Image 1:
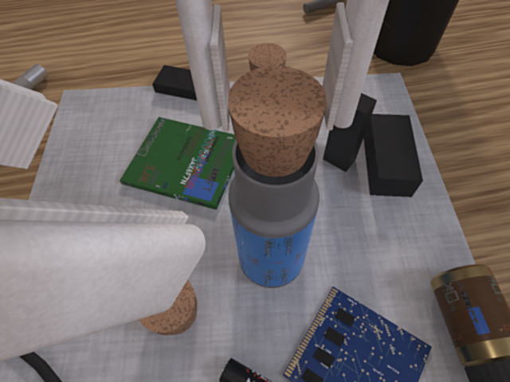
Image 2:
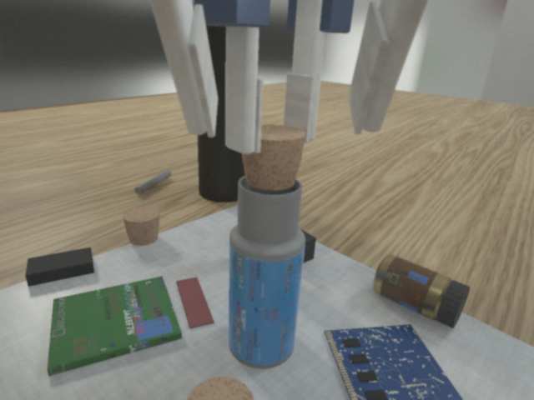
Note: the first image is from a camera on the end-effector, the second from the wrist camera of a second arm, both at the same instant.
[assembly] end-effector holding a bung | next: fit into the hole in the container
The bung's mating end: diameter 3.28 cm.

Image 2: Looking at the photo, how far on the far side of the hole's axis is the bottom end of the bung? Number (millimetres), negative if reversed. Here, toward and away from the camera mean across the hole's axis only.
-0.1
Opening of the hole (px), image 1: x=275, y=151
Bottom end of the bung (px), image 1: x=275, y=149
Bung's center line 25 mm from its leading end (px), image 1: x=276, y=106
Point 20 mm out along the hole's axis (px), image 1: x=276, y=118
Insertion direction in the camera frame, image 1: [0.01, 0.52, 0.85]
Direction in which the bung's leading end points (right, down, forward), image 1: [0.01, 0.52, 0.85]
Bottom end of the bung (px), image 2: x=270, y=181
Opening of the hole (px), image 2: x=270, y=183
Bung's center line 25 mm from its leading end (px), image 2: x=272, y=138
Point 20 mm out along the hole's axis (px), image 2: x=272, y=149
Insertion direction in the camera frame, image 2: [-0.05, 0.91, 0.41]
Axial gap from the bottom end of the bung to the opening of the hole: 1.4 mm
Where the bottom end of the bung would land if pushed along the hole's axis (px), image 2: x=270, y=183
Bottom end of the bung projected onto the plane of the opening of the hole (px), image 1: x=275, y=151
